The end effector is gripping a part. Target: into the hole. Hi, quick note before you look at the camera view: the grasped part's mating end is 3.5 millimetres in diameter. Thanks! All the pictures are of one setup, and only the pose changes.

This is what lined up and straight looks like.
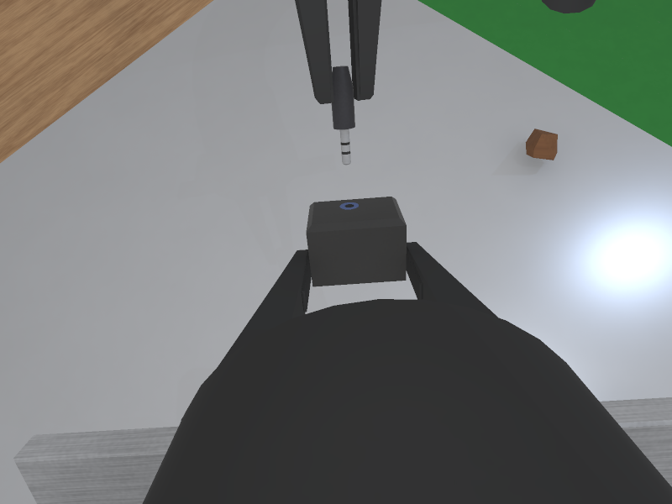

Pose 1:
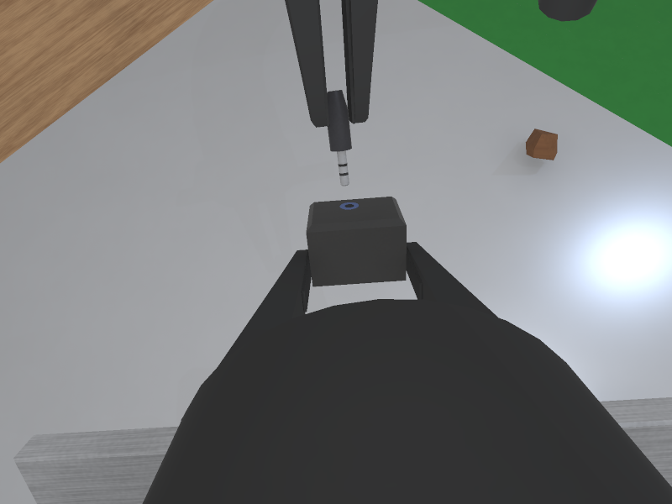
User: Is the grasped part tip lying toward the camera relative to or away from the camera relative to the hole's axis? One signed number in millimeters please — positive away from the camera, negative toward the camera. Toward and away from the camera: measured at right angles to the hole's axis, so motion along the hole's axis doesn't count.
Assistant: -3.0
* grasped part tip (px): (345, 185)
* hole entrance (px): (349, 205)
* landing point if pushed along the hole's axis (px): (346, 208)

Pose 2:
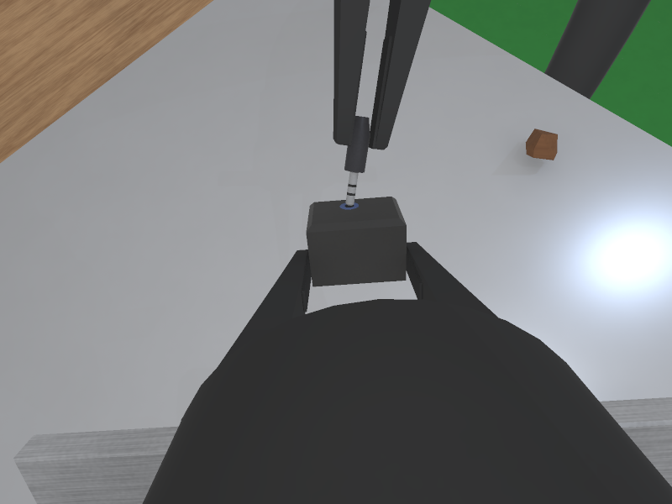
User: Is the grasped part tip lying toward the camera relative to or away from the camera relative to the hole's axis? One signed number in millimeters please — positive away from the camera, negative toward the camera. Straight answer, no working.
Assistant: -0.1
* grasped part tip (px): (349, 204)
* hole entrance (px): (349, 205)
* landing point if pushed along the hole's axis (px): (349, 206)

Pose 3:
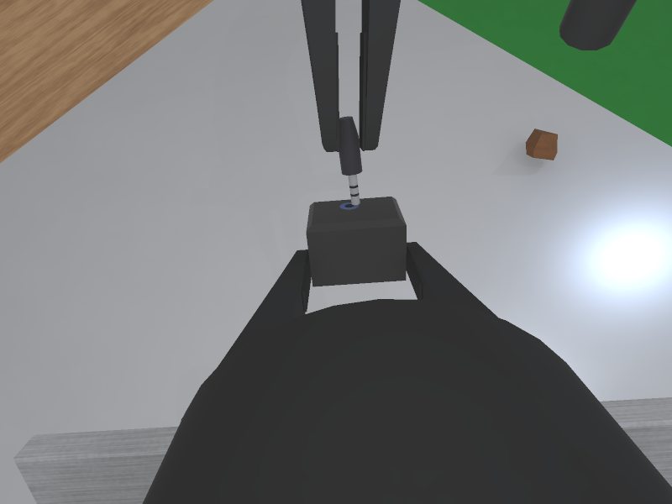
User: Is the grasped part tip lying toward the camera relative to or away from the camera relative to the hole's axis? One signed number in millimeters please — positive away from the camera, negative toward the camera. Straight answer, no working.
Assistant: +0.5
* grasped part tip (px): (355, 204)
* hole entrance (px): (349, 205)
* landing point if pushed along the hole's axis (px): (355, 205)

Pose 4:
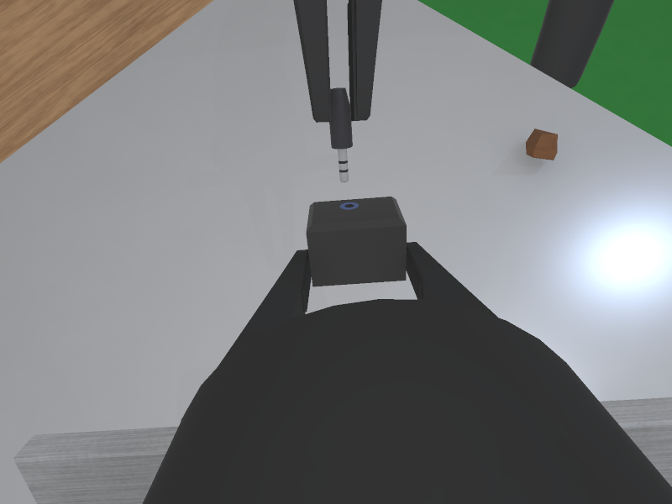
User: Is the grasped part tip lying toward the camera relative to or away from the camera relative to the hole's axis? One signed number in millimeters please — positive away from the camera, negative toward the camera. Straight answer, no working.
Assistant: +0.3
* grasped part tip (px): (344, 181)
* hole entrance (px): (349, 205)
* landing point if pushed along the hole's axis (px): (346, 205)

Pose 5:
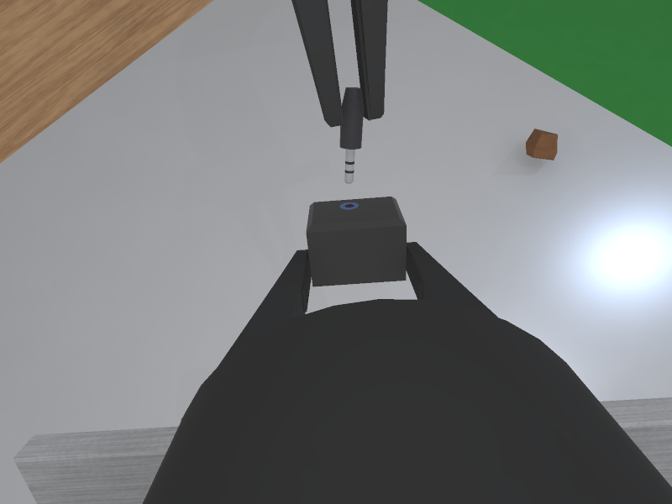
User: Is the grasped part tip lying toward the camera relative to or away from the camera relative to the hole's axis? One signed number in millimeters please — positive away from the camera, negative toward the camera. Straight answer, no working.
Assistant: -2.1
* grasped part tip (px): (348, 182)
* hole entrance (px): (349, 205)
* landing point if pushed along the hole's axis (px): (350, 207)

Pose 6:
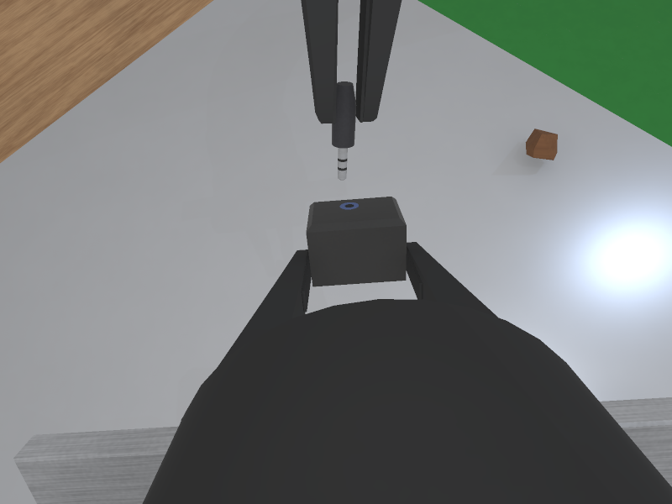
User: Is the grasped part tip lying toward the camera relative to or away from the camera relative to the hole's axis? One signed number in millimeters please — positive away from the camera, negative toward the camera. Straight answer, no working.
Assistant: -5.6
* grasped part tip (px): (341, 178)
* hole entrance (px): (349, 205)
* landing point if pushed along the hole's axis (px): (344, 211)

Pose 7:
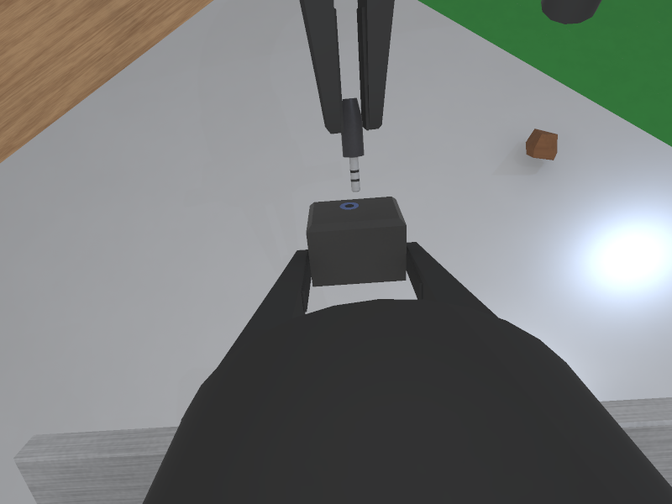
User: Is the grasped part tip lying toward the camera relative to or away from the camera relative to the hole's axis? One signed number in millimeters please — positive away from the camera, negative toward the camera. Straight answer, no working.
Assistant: -2.2
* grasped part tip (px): (356, 191)
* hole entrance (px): (349, 205)
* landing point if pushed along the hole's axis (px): (356, 207)
